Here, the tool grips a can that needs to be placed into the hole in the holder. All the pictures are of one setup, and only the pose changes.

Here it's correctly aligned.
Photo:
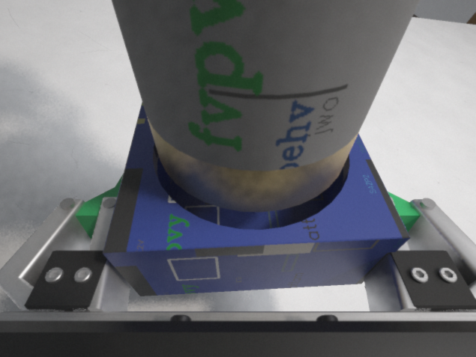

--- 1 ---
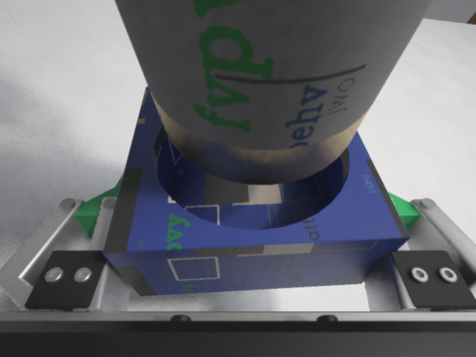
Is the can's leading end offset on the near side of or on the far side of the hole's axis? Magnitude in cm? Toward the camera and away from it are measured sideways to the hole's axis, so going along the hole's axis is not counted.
far side, 0.60 cm

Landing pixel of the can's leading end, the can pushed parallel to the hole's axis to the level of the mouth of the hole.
(255, 133)

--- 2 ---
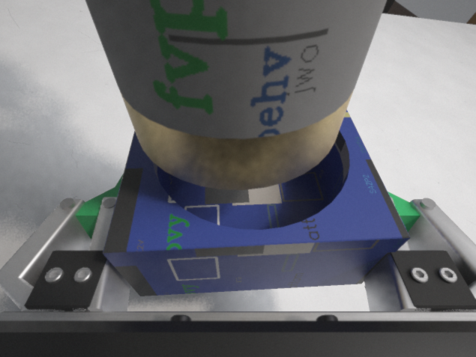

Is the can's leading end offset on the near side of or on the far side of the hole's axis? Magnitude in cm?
far side, 0.08 cm

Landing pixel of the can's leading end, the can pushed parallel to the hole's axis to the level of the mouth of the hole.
(236, 141)

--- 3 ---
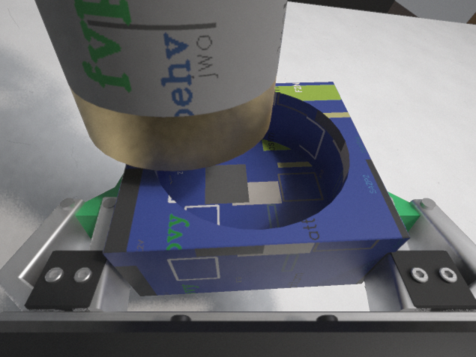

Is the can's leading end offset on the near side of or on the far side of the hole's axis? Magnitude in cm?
far side, 1.16 cm

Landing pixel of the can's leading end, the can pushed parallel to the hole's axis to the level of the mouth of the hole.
(184, 126)

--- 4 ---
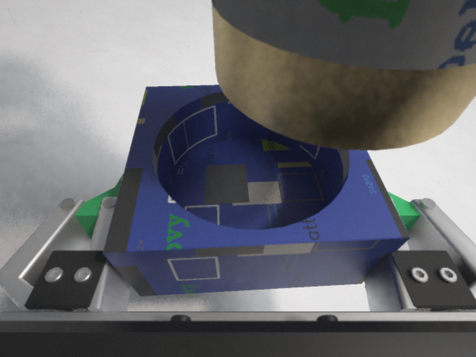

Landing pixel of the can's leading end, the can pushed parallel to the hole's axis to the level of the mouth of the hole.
(309, 146)

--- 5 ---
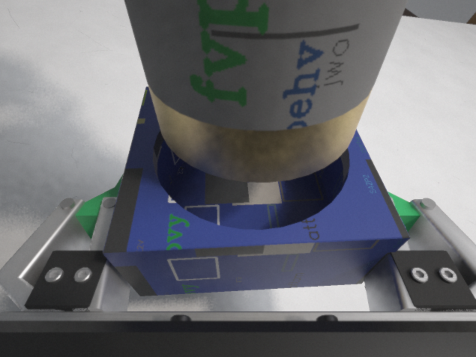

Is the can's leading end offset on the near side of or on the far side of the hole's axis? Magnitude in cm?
far side, 0.40 cm

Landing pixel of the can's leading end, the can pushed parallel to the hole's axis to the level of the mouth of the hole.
(254, 136)

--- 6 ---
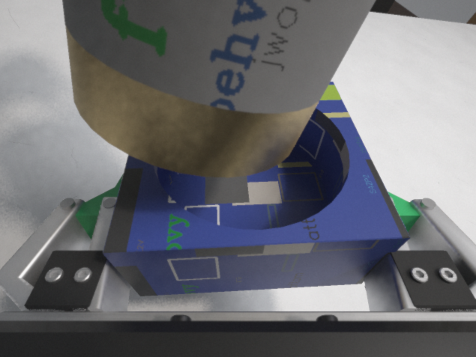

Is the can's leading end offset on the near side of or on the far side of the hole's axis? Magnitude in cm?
near side, 0.18 cm

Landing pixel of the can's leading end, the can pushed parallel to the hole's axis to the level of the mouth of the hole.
(200, 148)

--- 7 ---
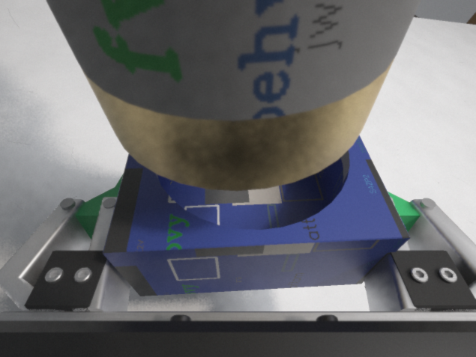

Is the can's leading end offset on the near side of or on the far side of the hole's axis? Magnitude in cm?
near side, 0.95 cm

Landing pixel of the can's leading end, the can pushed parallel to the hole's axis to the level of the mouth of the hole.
(236, 163)
